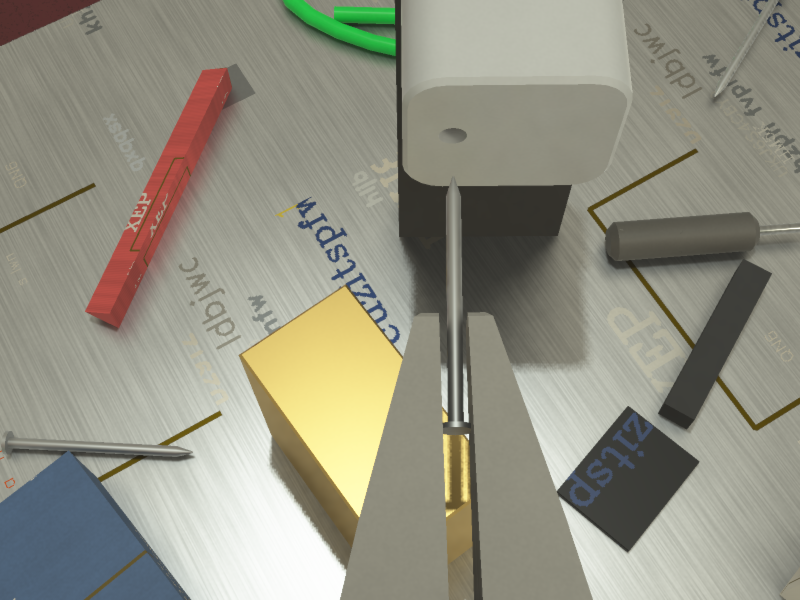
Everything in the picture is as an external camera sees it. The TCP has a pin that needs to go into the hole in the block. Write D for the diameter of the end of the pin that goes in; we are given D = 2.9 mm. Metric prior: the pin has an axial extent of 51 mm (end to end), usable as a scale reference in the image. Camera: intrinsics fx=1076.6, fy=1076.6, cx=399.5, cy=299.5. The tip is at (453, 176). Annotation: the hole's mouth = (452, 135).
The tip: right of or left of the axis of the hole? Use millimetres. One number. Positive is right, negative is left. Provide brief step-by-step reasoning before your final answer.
Tip at (453, 176), hole at (452, 135)
Gap along the axis ≈ 10.2 mm
Pushed straight in, it lands at (451, 132)
Its miss has a component of 0.8 px left
Scale that way ≈ 4.98 px/mm
Offset = 0.8 / 4.98 = 0.2 mm
Answer: -0.2

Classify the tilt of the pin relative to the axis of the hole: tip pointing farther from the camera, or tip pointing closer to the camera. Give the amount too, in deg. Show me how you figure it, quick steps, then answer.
Tip at (453, 176)
50 mm back along its center line: (455, 424)
If it were straight, that would be at (460, 420)
The difference has a component of 4.4 px farther from the camera
At about 1.65 px/mm, that's 4.4 / 1.65 = 2.7 mm
Its back end leans asin(2.7 / 50) = 3° that way, so its tip points closer to the camera
Answer: closer, 3°

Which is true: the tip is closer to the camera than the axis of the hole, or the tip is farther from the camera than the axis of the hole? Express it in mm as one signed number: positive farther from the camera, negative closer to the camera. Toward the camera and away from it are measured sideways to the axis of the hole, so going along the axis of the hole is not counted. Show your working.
Tip at (453, 176), hole at (452, 135)
Gap along the axis ≈ 10.2 mm
Pushed straight in, it lands at (451, 132)
Its miss has a component of 3.6 px closer to the camera
Scale that way ≈ 2.69 px/mm
Offset = 3.6 / 2.69 = 1.3 mm
Answer: -1.3

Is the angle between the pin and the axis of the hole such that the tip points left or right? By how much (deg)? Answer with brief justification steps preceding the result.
Tip at (453, 176)
50 mm back along its center line: (455, 424)
If it were straight, that would be at (460, 420)
The difference has a component of 4.9 px left
At about 5.58 px/mm, that's 4.9 / 5.58 = 0.9 mm
Its back end leans asin(0.9 / 50) = 1° that way, so its tip points right
Answer: right, 1°

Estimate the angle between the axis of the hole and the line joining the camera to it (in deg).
58°

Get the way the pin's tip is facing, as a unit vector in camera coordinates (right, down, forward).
[0.01, -0.94, 0.35]
